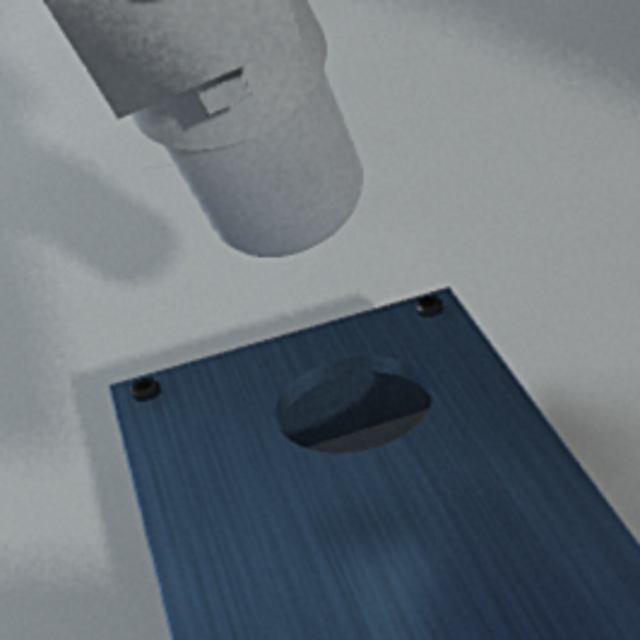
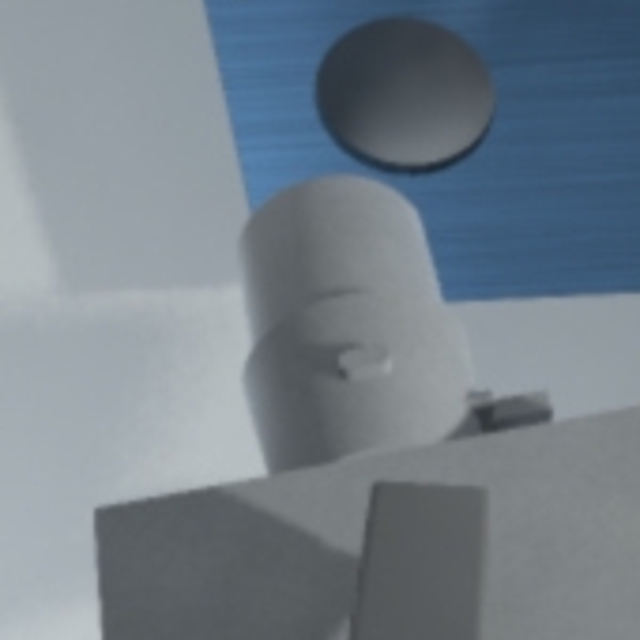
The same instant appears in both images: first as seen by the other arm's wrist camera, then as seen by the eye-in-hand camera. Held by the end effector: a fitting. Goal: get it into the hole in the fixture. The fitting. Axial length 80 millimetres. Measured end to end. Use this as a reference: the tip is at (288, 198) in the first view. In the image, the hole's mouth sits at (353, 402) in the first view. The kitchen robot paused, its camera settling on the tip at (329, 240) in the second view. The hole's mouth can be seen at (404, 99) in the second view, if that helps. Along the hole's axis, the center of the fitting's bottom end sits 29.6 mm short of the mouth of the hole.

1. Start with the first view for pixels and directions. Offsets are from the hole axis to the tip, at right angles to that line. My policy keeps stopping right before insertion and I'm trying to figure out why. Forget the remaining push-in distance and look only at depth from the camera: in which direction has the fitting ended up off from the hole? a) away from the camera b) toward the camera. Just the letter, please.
a
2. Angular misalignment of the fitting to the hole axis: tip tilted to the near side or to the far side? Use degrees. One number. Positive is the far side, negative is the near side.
16
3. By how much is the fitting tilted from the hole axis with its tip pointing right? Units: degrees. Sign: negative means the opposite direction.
10
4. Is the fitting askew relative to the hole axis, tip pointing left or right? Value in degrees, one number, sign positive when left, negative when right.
-10
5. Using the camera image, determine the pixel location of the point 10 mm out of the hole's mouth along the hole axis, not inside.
(341, 345)
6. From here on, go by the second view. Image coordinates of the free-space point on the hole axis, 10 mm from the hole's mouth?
(398, 138)
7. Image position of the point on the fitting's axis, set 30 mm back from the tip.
(374, 447)
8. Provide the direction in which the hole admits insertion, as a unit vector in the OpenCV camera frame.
[0.00, -0.59, 0.80]
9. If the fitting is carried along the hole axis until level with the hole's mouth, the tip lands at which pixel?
(357, 111)
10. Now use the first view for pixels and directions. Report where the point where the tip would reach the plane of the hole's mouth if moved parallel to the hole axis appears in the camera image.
(332, 382)
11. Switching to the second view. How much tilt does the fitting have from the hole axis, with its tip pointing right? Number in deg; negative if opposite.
-17
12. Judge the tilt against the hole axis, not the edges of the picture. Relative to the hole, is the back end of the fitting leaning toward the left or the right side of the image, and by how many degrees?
Toward the right side, 17 degrees
